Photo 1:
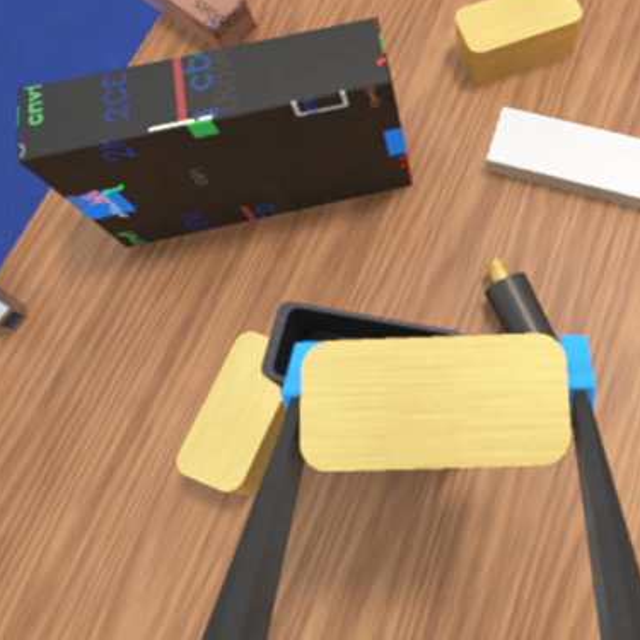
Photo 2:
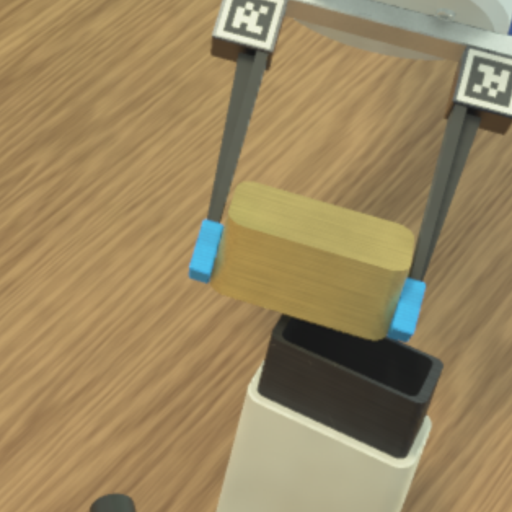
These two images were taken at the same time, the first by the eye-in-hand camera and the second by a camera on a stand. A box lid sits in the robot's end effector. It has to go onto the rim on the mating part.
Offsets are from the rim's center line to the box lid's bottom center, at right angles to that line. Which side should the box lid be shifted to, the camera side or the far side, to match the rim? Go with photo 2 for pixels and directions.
The camera side, 10 mm.
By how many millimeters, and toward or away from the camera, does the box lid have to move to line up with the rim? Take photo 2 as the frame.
10 mm toward the camera.
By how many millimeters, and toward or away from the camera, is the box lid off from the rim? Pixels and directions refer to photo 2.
10 mm away from the camera.
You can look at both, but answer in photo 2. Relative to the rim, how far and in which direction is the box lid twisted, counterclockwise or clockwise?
It's twisted 12° counterclockwise.
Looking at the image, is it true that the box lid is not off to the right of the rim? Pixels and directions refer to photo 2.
Yes
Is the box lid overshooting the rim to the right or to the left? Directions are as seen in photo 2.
left
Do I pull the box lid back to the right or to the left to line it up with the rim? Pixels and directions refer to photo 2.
right
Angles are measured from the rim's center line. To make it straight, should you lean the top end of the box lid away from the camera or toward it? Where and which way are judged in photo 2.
toward
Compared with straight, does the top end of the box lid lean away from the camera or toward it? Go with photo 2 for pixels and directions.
away
